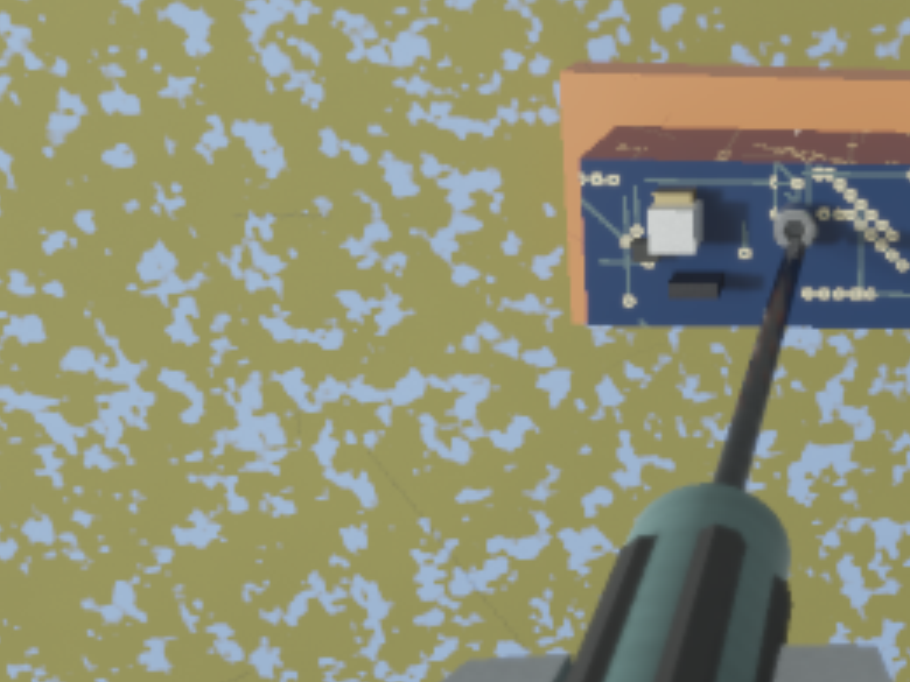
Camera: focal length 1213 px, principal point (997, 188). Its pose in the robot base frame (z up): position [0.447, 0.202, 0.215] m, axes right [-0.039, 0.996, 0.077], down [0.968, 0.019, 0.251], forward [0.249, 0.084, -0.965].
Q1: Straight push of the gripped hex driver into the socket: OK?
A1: No. Shift the gripped hex driver 0.8 mm left and 1.3 mm toward the camera. Then push it straight in.

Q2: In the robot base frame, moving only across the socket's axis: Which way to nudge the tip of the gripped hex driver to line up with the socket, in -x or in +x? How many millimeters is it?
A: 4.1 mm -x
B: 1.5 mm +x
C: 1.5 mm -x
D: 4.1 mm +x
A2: C

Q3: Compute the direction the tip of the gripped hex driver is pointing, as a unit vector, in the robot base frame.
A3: [0.00, 0.00, -1.00]

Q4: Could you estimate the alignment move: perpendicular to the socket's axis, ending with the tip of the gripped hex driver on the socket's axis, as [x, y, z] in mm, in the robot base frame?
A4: [-1.5, -0.4, 0.0]
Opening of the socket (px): (794, 231)
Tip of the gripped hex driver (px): (796, 246)
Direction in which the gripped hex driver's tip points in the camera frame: [-0.08, -0.25, 0.96]
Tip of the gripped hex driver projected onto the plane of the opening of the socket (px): (797, 240)
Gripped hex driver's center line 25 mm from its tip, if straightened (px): (779, 304)
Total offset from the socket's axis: 1.5 mm
